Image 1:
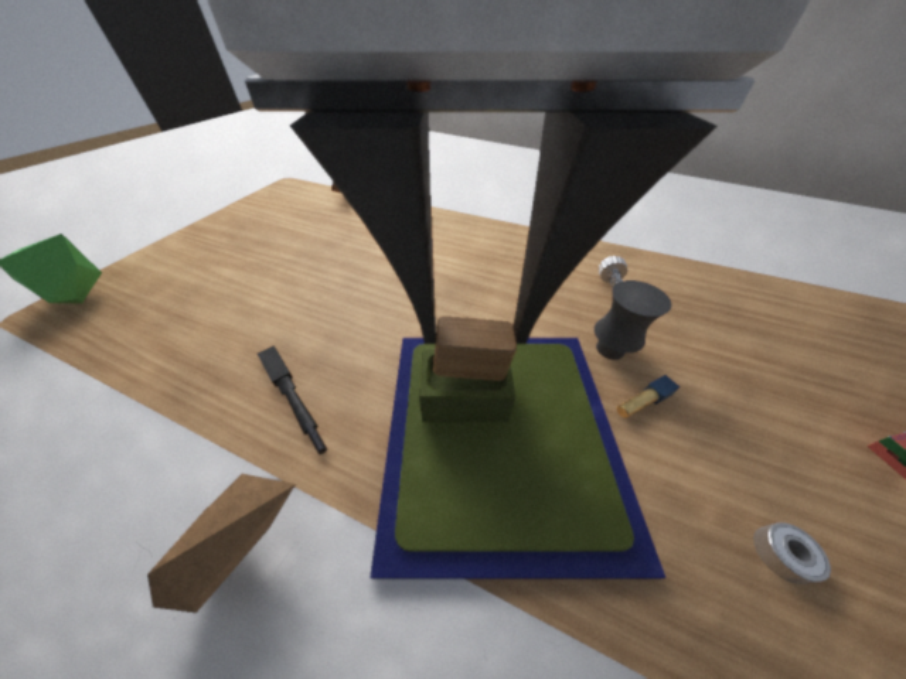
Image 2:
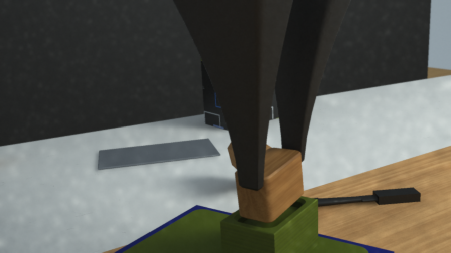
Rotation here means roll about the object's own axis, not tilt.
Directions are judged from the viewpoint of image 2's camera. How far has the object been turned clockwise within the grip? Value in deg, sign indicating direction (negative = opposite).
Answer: 1
